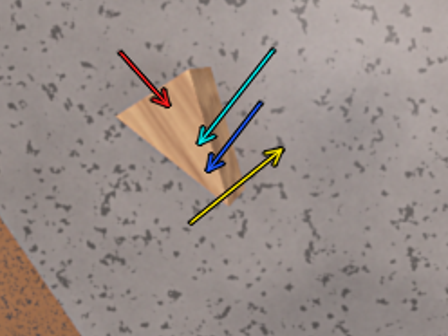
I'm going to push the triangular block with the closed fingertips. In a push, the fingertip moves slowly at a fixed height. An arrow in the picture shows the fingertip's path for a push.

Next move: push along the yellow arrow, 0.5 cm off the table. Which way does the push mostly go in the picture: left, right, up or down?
right

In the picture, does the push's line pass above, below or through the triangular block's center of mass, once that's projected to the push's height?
Below it

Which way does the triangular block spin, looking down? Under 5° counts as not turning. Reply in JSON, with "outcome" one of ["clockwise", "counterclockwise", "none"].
{"outcome": "counterclockwise"}
